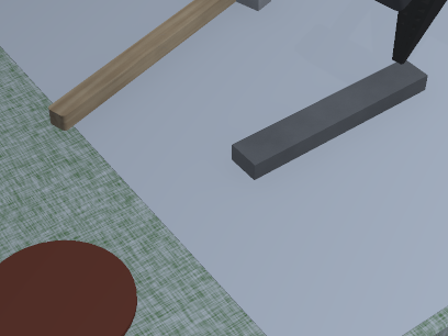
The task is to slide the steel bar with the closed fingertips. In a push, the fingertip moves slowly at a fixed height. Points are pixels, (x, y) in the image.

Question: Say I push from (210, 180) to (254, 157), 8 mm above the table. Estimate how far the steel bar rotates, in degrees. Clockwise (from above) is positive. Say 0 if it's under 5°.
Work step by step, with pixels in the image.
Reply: In the image, it goes mostly right.
The center of mass is at (333, 115).
The push's line passes through the center of mass.
Pushing right, through the center of mass, slides it with almost no turn.
Answer: 0
